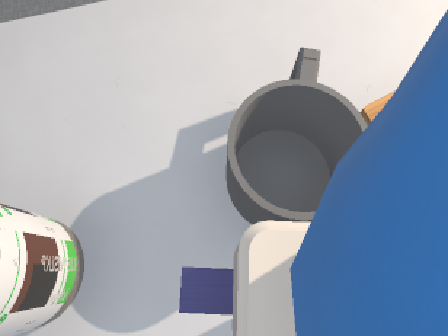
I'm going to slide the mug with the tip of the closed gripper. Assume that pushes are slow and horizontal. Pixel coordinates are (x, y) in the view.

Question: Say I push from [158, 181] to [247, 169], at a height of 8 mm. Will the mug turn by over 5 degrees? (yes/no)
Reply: no
